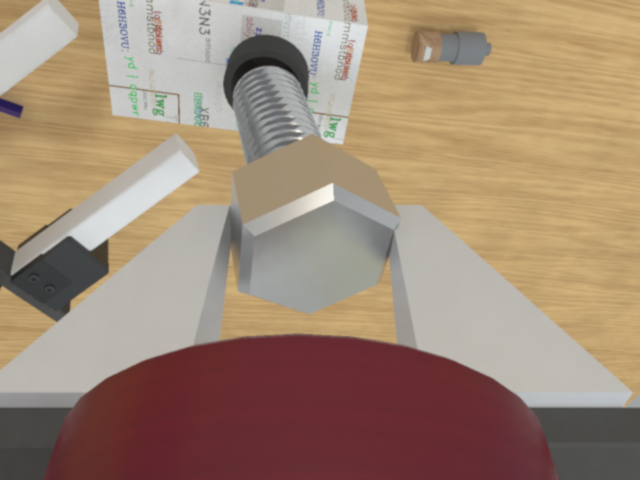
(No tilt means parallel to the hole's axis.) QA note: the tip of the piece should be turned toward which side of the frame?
Right
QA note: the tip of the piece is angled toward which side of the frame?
Left
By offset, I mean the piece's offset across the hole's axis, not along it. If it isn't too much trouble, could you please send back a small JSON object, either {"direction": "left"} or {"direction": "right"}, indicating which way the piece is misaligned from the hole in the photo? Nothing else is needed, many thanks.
{"direction": "right"}
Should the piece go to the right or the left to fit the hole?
It should go to the left.
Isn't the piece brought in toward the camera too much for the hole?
Yes
